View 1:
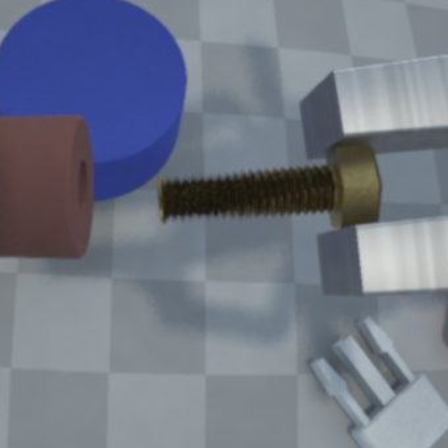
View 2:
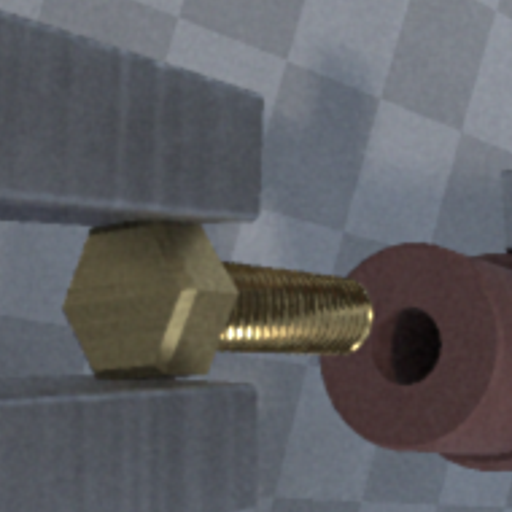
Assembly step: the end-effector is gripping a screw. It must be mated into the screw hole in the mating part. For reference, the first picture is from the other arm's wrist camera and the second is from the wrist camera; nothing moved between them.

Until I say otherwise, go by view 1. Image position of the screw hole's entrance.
[83, 187]
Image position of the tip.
[159, 200]
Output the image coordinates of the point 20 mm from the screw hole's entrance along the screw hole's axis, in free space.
[254, 187]
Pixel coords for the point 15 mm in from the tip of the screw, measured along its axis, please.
[286, 191]
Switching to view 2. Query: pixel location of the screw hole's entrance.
[405, 345]
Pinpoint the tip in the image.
[341, 315]
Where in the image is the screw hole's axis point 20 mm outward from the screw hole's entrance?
[265, 319]
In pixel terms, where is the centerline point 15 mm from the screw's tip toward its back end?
[222, 306]
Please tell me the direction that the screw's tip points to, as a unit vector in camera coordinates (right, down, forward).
[0.38, 0.03, 0.92]
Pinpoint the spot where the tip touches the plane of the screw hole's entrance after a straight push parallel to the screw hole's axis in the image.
[398, 327]
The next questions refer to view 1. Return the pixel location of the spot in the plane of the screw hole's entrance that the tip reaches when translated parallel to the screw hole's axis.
[84, 200]
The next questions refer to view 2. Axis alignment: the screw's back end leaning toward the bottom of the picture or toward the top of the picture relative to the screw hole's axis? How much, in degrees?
4 degrees down
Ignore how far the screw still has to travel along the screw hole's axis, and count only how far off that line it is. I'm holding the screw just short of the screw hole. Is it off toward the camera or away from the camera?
It's off away from the camera.
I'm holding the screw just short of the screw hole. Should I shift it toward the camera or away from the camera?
I should shift it toward the camera.
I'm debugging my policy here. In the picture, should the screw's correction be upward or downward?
Downward
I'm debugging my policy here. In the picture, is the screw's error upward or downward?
Upward
